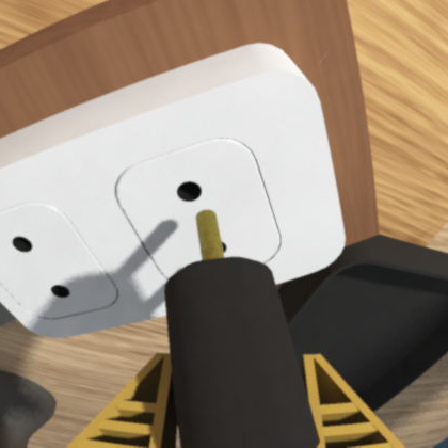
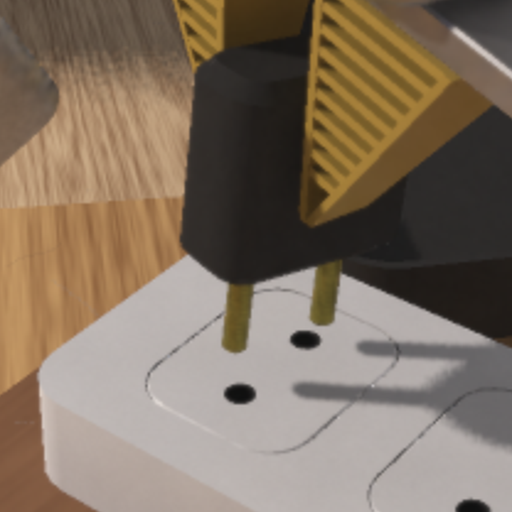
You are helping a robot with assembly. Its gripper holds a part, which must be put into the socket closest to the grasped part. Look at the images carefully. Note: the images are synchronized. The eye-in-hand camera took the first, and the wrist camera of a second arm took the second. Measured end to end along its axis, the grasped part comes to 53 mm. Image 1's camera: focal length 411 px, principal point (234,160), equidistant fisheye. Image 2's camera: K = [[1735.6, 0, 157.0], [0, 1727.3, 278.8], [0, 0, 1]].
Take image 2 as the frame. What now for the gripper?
Tilt the part's tail end 4.8° left and 6.7° to the near side, pivoting on its tip. Roll it 16.5° counterclockwise, as seen from its tail end. Move the part 0.7 mm left and 1.0 mm to the near side. Then guide it straight in.
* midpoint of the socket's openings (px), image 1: (203,221)
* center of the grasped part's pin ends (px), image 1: (207,243)
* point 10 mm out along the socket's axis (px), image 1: (206,251)
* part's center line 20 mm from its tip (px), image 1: (220,320)
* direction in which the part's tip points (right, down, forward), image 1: [-0.17, -0.63, 0.76]
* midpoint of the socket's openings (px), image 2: (273,366)
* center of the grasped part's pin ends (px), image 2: (278,334)
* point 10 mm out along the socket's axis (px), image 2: (274,321)
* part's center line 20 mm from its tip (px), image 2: (291,233)
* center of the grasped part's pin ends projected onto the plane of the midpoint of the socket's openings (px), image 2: (277,362)
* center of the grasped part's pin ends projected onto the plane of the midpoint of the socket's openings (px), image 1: (205,225)
